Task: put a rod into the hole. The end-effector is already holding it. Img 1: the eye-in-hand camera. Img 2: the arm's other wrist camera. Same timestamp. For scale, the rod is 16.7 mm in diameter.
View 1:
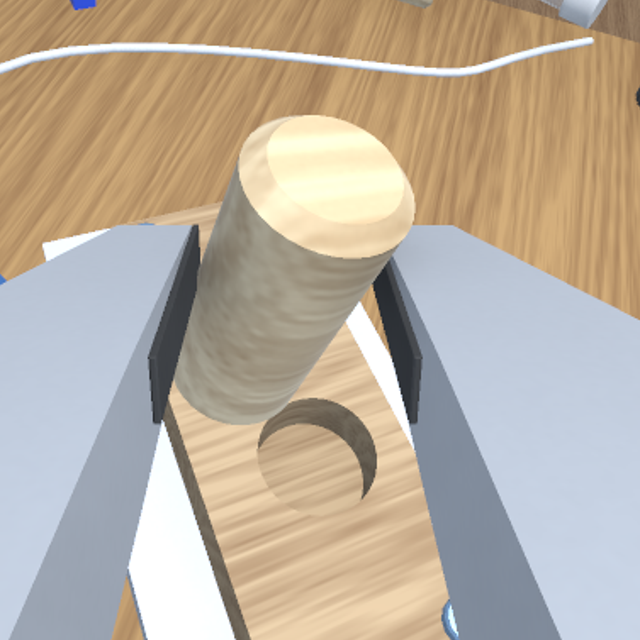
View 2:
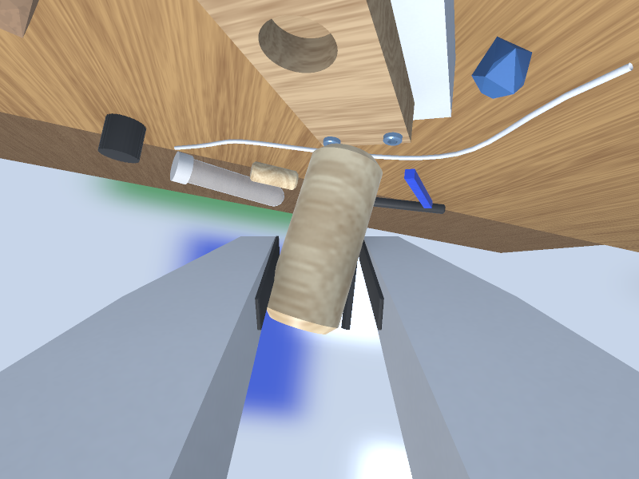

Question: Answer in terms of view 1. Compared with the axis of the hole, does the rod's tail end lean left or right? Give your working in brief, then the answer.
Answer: Tip at (231, 369)
30 mm back along its center line: (304, 229)
If it were straight, that would be at (253, 221)
The difference has a component of 50.3 px right
At about 10.36 px/mm, that's 50.3 / 10.36 = 4.9 mm
Its tail end leans asin(4.9 / 30) = 9° that way, so its tip points left
So: Right
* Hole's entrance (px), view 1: (317, 453)
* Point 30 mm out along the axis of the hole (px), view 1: (356, 363)
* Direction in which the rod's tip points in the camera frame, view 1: [-0.29, 0.60, 0.75]
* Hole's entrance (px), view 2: (298, 47)
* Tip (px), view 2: (349, 157)
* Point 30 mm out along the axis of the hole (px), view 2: (280, 165)
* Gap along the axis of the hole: 26.1 mm
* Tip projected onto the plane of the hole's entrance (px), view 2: (361, 55)
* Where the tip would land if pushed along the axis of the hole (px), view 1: (220, 448)
